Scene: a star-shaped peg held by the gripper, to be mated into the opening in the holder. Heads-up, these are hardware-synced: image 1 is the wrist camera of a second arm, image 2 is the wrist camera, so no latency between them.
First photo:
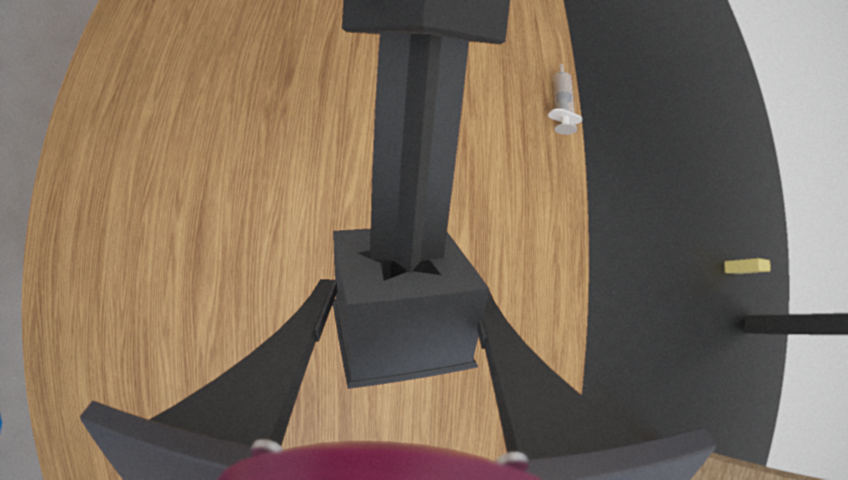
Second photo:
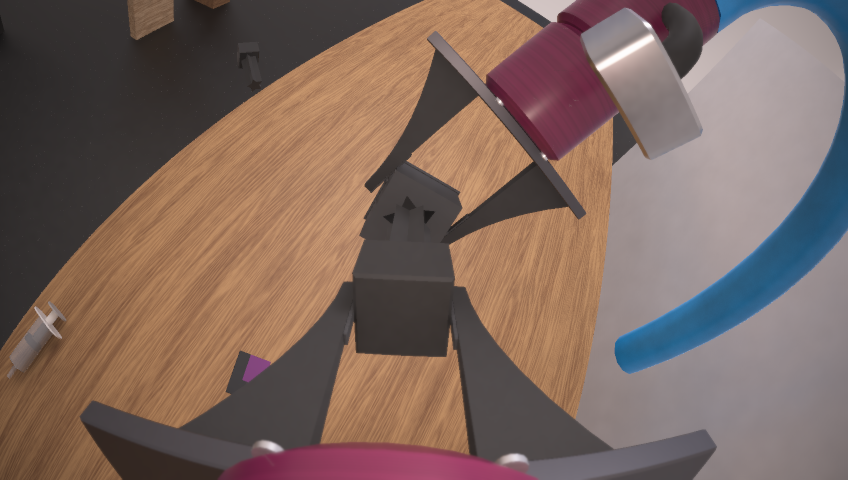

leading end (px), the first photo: [405, 252]
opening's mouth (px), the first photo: [403, 256]
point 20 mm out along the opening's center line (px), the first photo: [407, 195]
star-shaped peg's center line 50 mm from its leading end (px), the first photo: [419, 79]
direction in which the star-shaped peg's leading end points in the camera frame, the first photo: [-0.08, 0.88, 0.47]
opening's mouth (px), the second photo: [410, 222]
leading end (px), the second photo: [409, 222]
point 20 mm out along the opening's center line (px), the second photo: [408, 236]
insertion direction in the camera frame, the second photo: [-0.01, -0.37, 0.93]
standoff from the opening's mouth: 2 mm
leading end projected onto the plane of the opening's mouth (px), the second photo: [409, 220]
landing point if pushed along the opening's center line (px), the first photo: [405, 257]

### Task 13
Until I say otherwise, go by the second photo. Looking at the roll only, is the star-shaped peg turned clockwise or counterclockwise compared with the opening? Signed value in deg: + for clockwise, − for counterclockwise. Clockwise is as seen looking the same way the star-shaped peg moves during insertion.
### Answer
-27.5
